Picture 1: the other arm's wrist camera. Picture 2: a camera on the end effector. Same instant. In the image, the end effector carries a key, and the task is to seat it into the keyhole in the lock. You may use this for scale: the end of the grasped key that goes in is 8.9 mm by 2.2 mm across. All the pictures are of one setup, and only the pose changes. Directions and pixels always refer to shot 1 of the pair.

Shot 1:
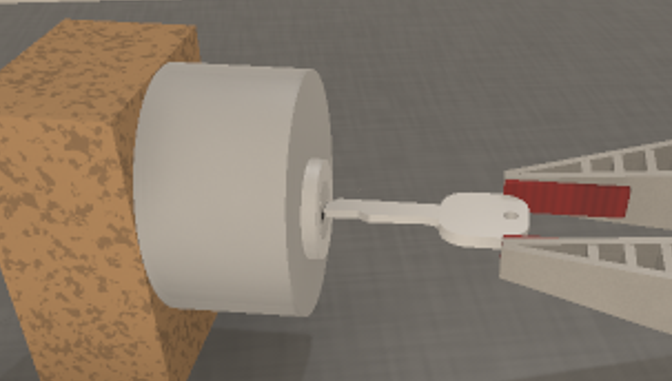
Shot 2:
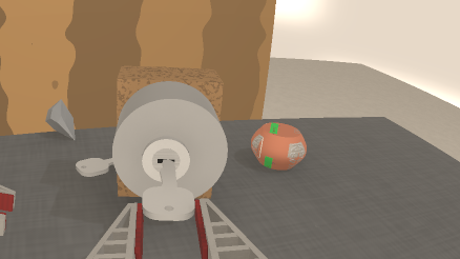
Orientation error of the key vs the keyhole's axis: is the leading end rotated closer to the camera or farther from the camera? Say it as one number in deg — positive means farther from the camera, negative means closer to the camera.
0
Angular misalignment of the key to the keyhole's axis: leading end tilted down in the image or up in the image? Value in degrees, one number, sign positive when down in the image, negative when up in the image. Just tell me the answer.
0
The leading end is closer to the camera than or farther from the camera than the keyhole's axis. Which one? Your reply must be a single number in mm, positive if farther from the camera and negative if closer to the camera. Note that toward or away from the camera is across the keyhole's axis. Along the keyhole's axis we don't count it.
-0.1
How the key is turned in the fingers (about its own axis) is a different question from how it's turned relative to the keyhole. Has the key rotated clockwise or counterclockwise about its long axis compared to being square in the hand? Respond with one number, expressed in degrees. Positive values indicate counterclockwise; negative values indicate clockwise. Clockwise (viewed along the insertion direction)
-6
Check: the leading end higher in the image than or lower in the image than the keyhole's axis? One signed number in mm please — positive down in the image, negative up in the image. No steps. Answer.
0.0
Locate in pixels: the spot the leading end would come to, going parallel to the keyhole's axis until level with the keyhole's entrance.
(324, 209)
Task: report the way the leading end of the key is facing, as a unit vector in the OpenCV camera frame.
[-1.00, -0.07, 0.05]

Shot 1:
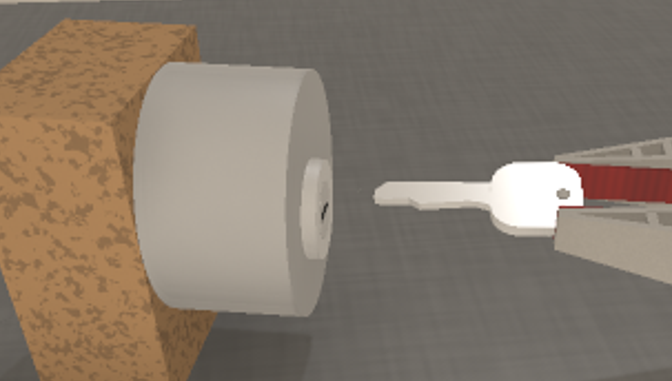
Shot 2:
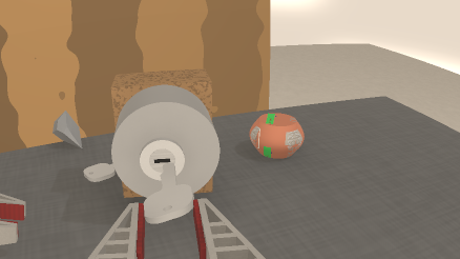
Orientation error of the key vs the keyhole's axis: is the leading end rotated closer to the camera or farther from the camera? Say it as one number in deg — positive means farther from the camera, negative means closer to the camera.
2
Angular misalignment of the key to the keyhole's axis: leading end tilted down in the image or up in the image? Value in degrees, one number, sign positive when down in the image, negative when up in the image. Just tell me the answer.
3
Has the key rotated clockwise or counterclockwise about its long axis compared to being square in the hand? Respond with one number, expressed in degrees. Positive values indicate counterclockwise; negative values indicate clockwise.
17
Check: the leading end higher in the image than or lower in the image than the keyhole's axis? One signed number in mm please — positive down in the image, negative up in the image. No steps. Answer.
-4.1
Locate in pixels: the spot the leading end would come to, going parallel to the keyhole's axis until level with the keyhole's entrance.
(325, 194)
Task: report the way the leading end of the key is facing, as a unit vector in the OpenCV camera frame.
[-1.00, -0.03, 0.09]

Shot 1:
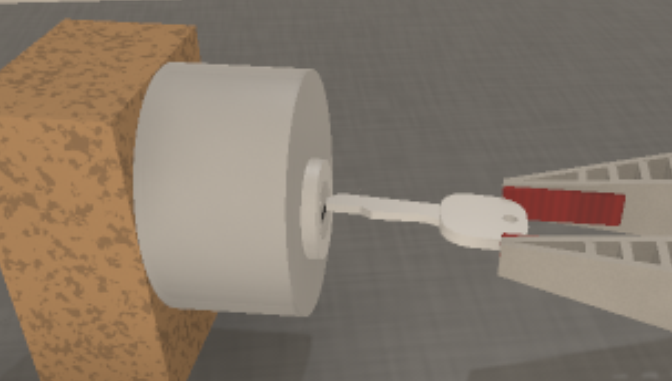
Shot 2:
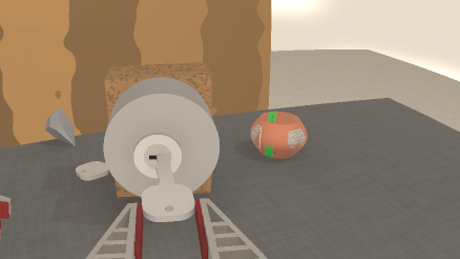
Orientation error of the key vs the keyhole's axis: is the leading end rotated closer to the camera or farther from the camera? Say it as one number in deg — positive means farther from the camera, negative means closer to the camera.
-6
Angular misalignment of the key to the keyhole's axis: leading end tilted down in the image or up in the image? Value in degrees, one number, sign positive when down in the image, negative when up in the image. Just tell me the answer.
-3
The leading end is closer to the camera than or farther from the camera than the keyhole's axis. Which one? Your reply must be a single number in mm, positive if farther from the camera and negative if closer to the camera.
0.5
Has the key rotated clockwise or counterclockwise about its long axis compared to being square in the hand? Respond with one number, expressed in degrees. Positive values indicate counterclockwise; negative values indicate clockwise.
-2
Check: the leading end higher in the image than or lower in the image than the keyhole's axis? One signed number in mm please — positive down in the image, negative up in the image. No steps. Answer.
-1.6
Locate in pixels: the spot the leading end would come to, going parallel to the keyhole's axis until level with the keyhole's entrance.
(325, 203)
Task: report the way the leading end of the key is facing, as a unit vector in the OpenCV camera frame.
[-0.99, -0.10, -0.06]

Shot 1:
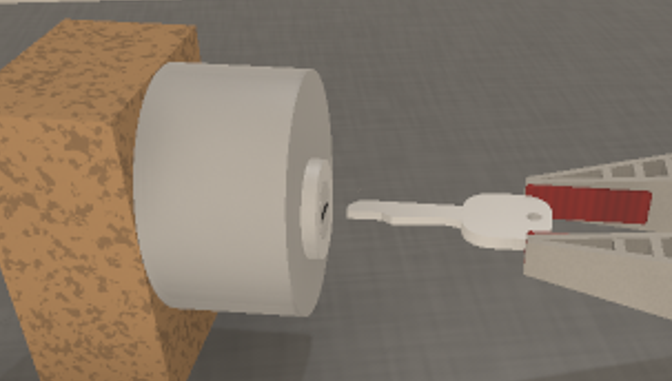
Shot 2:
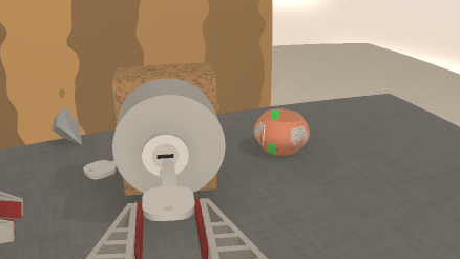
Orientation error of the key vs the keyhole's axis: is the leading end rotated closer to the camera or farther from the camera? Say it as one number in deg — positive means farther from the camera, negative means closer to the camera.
0
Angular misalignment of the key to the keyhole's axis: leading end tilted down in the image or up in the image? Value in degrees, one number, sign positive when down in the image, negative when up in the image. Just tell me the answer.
0
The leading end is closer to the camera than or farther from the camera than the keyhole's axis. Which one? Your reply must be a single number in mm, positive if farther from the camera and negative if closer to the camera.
0.0
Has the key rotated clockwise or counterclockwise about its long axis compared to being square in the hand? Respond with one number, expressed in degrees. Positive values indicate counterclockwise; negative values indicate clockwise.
0
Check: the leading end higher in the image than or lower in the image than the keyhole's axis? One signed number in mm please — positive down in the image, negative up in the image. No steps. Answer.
0.0
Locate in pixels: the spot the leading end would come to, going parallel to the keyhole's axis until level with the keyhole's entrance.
(324, 209)
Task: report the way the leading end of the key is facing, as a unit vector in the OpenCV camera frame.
[-1.00, -0.07, 0.05]

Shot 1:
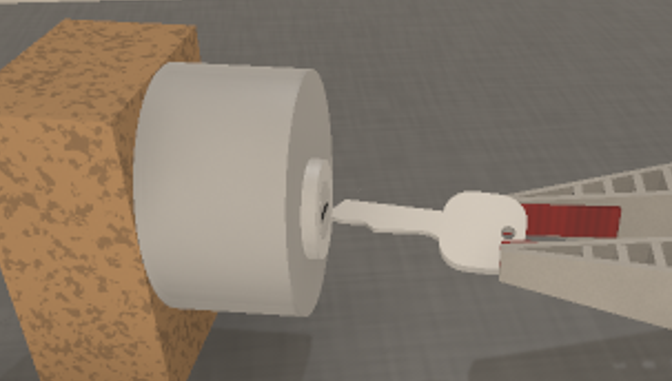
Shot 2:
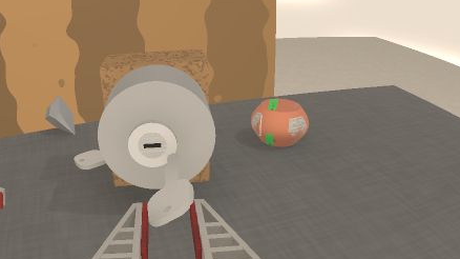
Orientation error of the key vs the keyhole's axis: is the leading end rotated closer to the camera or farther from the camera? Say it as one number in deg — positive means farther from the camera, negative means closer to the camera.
1
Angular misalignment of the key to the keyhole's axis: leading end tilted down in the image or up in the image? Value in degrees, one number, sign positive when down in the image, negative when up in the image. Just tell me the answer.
-3
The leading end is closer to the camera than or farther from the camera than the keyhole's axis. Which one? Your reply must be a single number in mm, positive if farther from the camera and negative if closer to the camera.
11.5
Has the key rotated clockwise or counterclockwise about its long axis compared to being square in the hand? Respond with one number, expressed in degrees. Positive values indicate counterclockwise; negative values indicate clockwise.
31
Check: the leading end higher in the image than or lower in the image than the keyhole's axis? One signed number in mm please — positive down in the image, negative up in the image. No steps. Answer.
1.0
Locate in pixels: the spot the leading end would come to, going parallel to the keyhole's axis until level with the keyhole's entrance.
(331, 214)
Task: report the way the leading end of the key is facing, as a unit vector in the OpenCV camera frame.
[-0.99, -0.13, 0.05]

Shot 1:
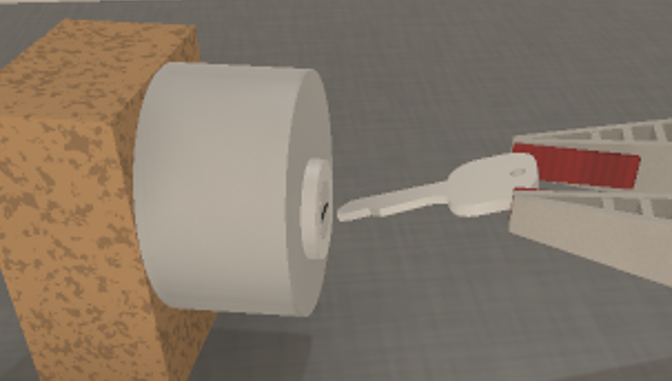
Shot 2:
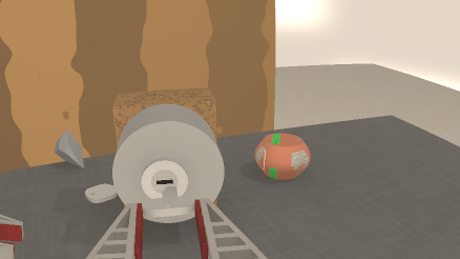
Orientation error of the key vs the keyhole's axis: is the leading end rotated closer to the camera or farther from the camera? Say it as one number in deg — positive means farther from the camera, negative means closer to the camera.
8
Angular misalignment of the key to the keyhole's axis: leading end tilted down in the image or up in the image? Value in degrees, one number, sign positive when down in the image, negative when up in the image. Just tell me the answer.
14
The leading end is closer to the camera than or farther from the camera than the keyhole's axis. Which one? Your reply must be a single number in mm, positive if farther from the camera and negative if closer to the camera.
2.8
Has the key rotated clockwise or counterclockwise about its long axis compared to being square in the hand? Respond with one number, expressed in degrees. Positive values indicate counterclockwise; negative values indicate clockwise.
2
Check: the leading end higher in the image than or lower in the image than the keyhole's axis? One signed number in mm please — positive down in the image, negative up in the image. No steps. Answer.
1.1
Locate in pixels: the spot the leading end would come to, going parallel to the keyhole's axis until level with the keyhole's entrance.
(326, 214)
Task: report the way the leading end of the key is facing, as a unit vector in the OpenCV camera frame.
[-0.96, 0.14, 0.24]
